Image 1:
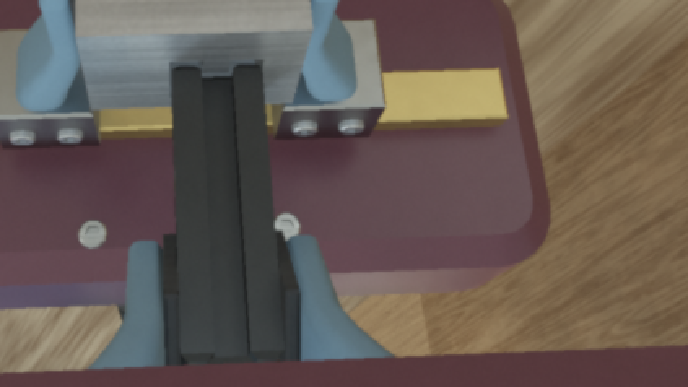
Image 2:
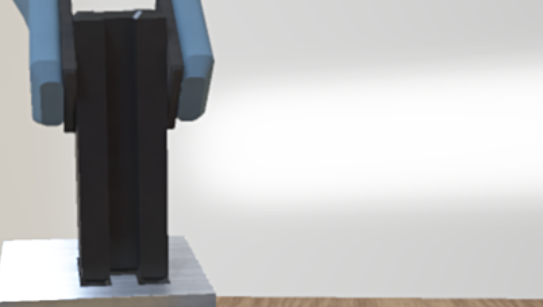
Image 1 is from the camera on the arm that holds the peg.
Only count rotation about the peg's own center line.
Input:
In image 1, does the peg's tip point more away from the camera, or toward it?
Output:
Away
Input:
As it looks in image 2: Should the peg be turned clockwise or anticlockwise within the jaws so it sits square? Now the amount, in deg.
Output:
0°
